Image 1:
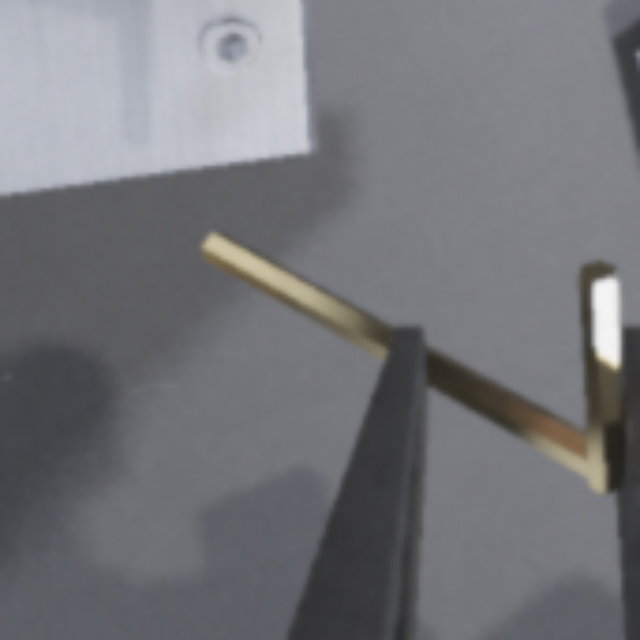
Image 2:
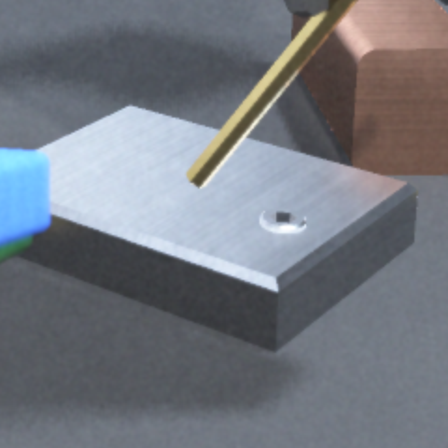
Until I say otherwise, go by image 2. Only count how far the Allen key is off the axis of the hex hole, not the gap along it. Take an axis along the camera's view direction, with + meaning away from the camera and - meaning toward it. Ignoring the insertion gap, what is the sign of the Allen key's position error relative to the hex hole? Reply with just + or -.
-

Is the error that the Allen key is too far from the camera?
No

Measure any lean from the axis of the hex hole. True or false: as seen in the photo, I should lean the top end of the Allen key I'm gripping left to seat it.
True

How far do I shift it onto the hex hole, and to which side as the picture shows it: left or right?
13.3 mm to the right

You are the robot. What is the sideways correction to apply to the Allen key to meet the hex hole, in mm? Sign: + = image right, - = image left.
+13.3 mm

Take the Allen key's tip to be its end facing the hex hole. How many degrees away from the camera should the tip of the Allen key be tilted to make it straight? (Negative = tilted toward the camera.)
-12°

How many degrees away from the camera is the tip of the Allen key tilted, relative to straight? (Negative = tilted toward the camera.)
12°
